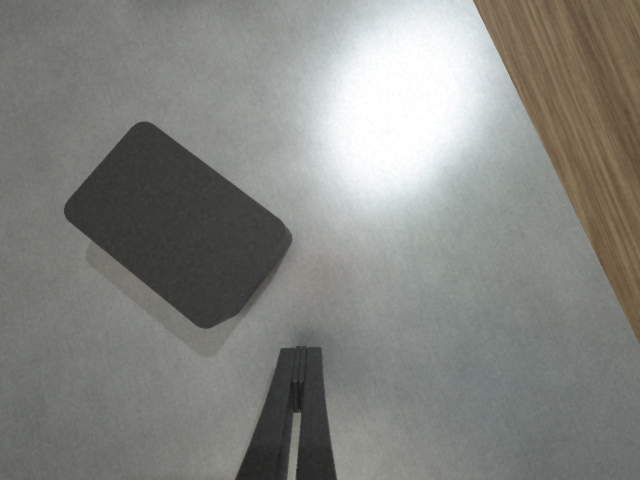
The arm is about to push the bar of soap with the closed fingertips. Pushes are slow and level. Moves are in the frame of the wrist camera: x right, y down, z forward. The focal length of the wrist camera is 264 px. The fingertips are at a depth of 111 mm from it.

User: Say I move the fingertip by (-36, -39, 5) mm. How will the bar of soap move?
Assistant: It slides along with almost no turn.

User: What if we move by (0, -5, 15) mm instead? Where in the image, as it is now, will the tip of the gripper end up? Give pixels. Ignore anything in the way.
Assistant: (304, 335)
